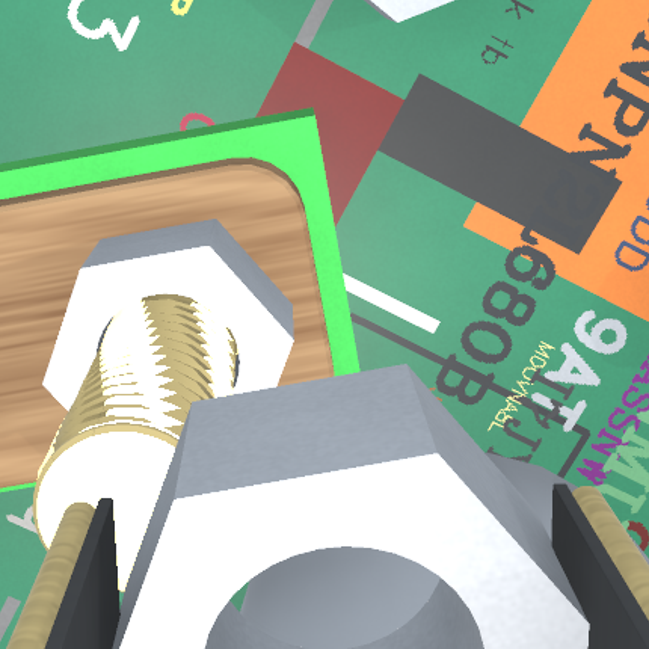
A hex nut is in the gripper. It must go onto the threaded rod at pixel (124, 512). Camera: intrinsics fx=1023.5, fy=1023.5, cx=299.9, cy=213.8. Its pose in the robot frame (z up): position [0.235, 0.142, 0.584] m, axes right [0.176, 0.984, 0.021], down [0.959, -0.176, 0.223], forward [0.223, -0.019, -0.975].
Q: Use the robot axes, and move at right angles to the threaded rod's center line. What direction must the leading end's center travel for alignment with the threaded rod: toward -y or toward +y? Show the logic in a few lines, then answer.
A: Move to the right ≈ -23.9 mm, along [0.29, 0.96, 0.00]
Move away from the viewer ≈ 8.4 mm, along [0.96, -0.29, 0.00]
y: -23.9 × 0.96 + 8.4 × -0.29 = -25.4 mm
Final answer: -y
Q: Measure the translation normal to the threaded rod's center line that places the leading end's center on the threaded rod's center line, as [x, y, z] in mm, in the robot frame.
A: [1.2, -25.3, 0.0]
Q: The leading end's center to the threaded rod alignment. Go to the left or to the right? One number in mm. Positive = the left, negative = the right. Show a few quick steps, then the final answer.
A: Leading end at (330, 547), threaded rod at (124, 512)
Gap along the axis ≈ 17.9 mm
Pushed straight on, it lands at (323, 469)
Its miss has a component of 193.4 px to the right
Scale that way ≈ 8.08 px/mm
Offset = 193.4 / 8.08 = 23.9 mm
Final answer: 23.9
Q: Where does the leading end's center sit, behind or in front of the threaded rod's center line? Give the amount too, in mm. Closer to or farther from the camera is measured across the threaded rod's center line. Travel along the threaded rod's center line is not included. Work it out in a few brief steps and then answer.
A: Leading end at (330, 547), threaded rod at (124, 512)
Gap along the axis ≈ 17.9 mm
Pushed straight on, it lands at (323, 469)
Its miss has a component of 61.7 px toward the viewer
Scale that way ≈ 7.38 px/mm
Offset = 61.7 / 7.38 = 8.4 mm
Final answer: 8.4 mm in front
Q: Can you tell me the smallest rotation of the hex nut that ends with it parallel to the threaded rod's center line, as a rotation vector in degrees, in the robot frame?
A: [0, 0, 0]
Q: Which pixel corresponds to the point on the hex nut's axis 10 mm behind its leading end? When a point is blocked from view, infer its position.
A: (336, 603)
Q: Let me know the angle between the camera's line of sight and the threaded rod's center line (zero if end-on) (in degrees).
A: 30
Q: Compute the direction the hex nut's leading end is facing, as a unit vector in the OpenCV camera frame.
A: [-0.03, -0.23, 0.97]
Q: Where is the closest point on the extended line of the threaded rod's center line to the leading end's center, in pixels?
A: (100, 597)
